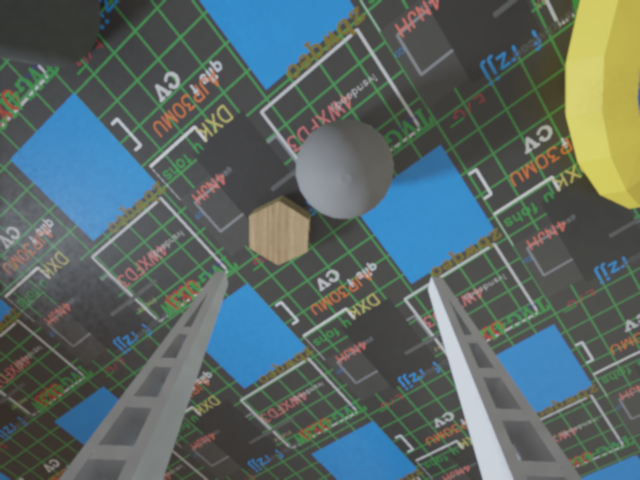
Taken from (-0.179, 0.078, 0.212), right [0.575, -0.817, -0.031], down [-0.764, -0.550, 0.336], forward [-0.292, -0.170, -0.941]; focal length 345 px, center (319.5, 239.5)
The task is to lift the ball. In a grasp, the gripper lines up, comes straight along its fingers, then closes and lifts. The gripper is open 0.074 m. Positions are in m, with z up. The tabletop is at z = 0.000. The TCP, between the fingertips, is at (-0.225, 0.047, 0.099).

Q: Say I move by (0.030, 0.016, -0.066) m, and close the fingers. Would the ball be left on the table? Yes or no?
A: No
